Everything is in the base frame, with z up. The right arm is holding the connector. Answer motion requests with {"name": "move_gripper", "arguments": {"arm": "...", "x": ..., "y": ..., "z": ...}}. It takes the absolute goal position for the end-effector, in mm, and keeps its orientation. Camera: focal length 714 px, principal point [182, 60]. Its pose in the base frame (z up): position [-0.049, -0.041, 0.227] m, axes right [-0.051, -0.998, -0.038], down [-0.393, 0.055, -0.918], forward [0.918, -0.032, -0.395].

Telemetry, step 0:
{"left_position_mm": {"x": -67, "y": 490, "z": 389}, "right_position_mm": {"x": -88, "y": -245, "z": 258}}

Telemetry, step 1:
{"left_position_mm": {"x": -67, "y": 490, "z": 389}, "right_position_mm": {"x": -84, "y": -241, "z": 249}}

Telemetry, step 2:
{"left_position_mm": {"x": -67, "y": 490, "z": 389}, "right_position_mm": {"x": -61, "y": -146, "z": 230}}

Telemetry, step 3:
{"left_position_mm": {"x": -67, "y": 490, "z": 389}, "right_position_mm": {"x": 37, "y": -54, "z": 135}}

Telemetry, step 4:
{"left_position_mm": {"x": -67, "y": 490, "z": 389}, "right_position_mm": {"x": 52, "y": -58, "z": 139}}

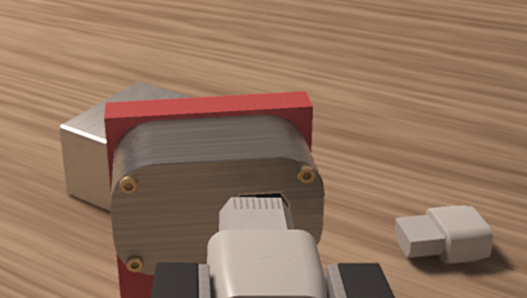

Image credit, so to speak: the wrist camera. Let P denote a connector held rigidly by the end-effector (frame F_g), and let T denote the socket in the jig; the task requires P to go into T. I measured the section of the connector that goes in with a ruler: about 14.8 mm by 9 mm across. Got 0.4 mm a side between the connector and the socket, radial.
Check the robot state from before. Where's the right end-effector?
{"x": 52, "y": -58, "z": 139}
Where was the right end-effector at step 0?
{"x": -88, "y": -245, "z": 258}
